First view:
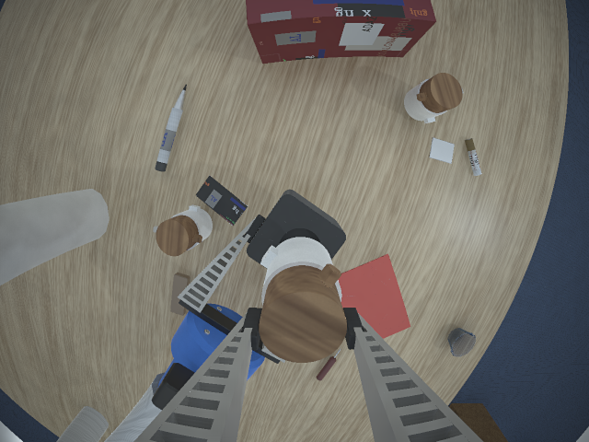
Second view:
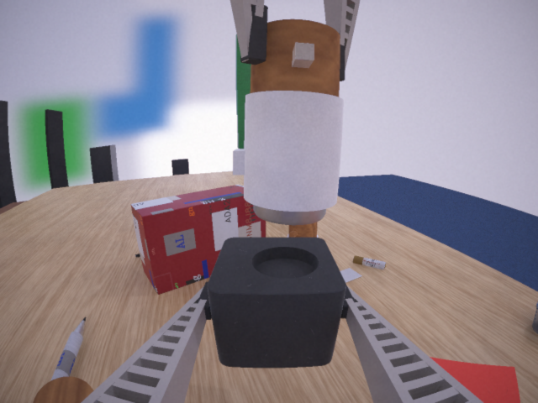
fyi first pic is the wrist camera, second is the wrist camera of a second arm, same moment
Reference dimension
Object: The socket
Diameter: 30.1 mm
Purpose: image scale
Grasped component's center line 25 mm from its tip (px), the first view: (300, 280)
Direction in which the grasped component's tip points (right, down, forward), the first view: [0.00, -0.22, 0.97]
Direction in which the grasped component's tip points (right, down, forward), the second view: [-0.03, 0.96, 0.28]
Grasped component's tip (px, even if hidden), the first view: (300, 263)
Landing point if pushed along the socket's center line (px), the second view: (288, 262)
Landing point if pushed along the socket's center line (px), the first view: (300, 251)
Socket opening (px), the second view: (285, 260)
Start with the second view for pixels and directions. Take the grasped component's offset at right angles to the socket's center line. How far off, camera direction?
1.5 mm too close to the camera.
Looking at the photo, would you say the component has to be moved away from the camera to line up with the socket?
Yes
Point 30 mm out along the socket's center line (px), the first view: (300, 263)
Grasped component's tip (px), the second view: (289, 212)
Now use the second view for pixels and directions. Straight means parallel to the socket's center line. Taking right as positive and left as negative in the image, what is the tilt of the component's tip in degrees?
-2°
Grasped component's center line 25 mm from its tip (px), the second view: (292, 151)
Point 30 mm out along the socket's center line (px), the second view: (286, 195)
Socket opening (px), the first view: (299, 249)
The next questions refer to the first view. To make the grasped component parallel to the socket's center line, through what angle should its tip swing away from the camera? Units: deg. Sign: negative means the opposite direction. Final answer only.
2
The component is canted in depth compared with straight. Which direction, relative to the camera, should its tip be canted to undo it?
Away from the camera
